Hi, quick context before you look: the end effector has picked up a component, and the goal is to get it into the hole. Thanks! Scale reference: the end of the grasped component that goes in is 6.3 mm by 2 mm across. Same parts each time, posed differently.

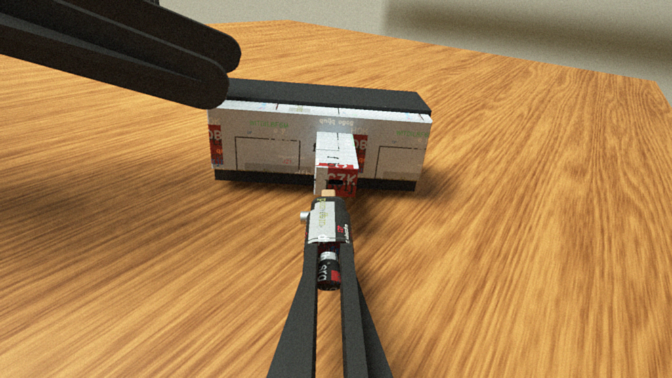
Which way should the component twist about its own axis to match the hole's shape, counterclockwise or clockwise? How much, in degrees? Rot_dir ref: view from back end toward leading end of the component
Clockwise, 4 degrees
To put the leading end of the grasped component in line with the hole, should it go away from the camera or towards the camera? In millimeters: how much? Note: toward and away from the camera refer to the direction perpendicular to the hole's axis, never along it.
Towards, 3 mm
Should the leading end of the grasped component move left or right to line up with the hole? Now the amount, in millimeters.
Right, 4 mm
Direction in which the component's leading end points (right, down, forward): [-0.02, -0.48, 0.88]

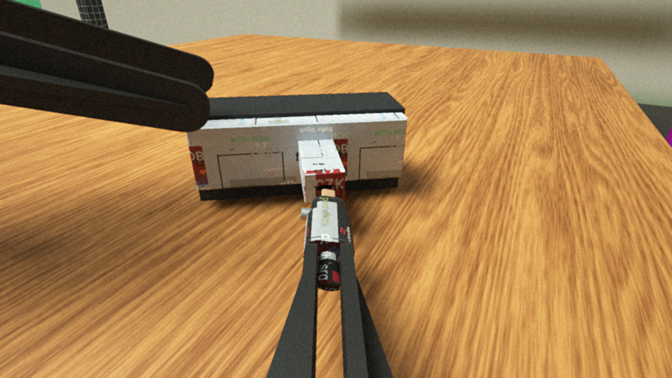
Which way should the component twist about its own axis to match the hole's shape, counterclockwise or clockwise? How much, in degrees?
Counterclockwise, 10 degrees
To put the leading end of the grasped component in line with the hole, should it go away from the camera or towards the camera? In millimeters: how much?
Away, 1 mm
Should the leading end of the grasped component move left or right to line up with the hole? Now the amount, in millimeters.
Left, 1 mm
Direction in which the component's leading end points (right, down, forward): [-0.02, -0.48, 0.88]

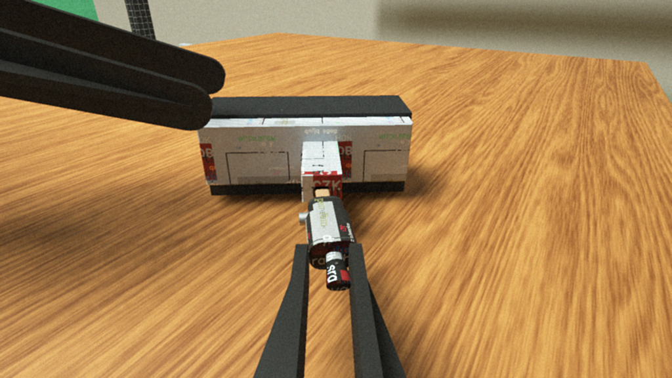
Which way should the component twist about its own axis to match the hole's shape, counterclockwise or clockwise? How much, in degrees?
0 degrees
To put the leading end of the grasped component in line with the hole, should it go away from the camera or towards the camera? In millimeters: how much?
Away, 4 mm
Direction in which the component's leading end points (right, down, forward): [-0.12, -0.48, 0.87]
